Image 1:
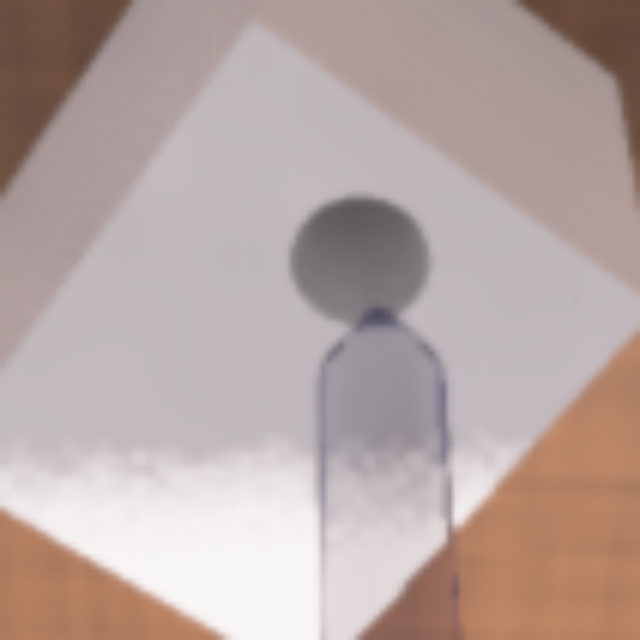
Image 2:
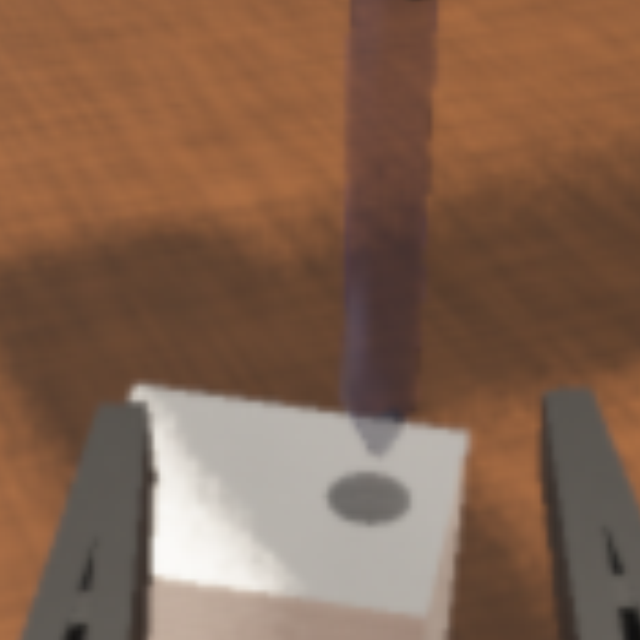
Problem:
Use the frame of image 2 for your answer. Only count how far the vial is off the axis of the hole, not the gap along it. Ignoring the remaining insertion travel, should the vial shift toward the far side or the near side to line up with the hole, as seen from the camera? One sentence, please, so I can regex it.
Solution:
It should shift toward the far side.
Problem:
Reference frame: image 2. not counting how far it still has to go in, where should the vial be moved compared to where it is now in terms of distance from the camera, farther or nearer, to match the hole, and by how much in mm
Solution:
farther, 1 mm
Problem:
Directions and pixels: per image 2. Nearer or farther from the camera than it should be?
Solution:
nearer
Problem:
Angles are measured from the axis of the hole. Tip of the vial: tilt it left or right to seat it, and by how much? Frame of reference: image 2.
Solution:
Left by 2°
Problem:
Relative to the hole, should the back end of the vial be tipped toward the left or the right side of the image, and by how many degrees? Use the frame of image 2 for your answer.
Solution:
Toward the right side, 2 degrees
